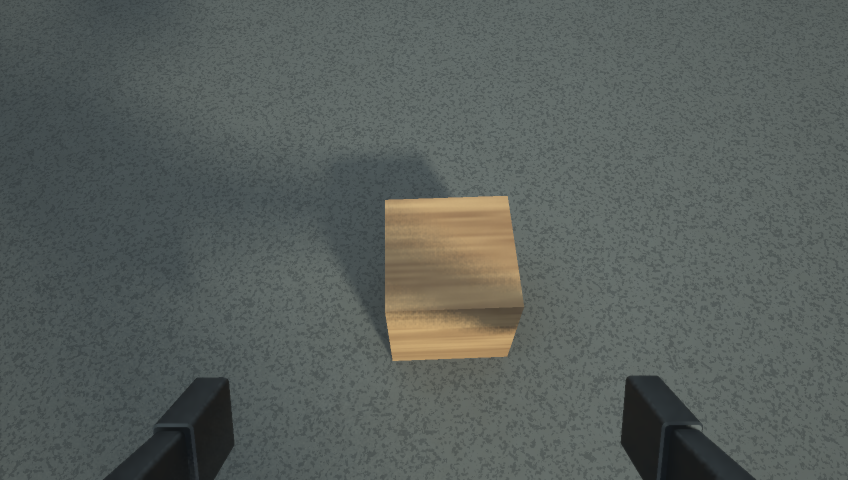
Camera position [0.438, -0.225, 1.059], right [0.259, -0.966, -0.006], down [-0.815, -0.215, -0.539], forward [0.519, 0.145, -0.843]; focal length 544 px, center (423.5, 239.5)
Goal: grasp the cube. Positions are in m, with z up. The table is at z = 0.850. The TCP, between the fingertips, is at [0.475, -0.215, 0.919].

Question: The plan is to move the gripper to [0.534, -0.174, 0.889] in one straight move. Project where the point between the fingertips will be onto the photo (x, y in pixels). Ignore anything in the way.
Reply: [359, 245]

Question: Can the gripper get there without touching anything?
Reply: No

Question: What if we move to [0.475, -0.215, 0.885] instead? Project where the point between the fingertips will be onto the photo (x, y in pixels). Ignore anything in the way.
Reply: [427, 441]
